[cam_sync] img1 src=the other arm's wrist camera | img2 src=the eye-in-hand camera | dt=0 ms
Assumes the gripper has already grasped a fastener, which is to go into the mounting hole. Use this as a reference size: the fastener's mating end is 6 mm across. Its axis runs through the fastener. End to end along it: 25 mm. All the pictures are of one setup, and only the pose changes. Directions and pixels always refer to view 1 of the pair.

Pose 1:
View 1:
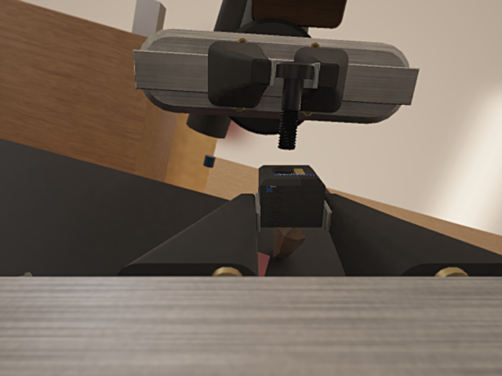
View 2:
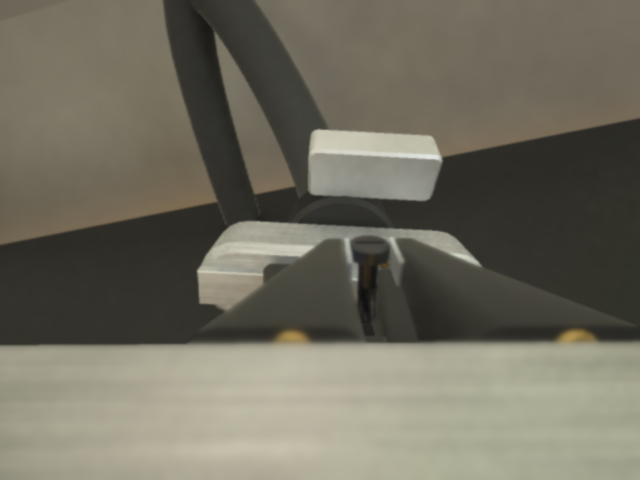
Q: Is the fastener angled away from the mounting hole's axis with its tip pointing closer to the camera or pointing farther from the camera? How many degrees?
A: 0.0°
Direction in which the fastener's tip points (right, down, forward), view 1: [-0.06, 0.94, 0.33]

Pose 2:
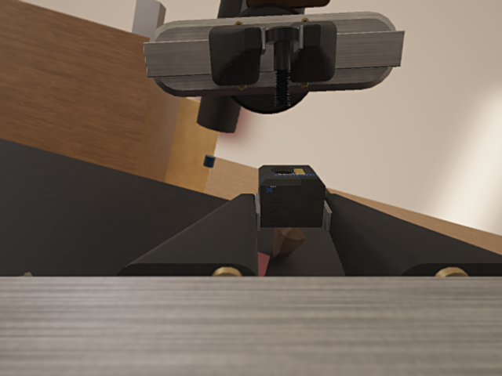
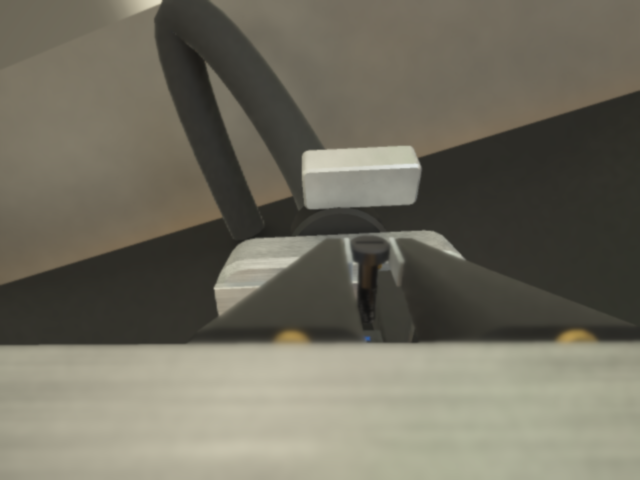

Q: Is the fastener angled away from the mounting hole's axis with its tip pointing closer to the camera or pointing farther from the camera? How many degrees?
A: Farther, 0.4°
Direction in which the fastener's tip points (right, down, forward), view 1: [0.04, 0.94, 0.33]

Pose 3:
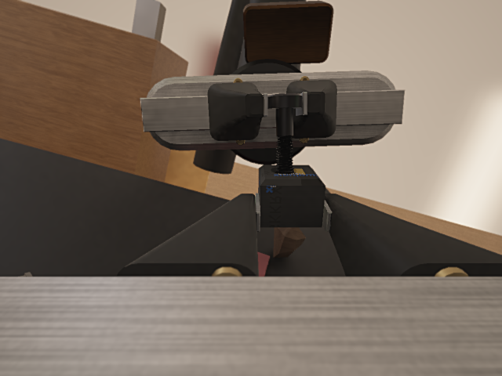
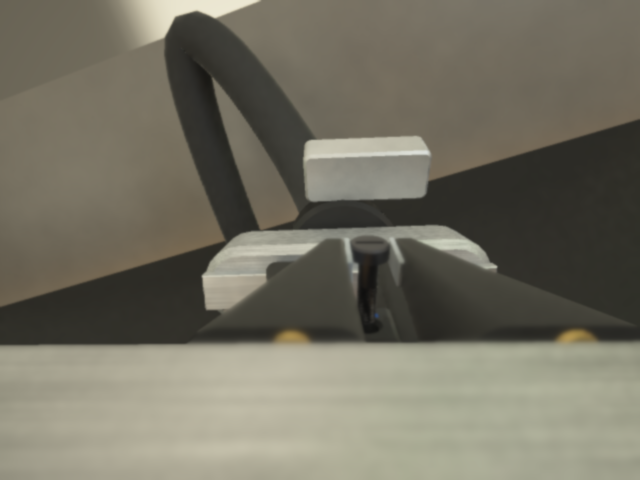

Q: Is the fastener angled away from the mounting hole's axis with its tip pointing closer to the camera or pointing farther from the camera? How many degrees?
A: Closer, 6.3°
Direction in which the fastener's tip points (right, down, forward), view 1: [0.03, 0.98, 0.22]
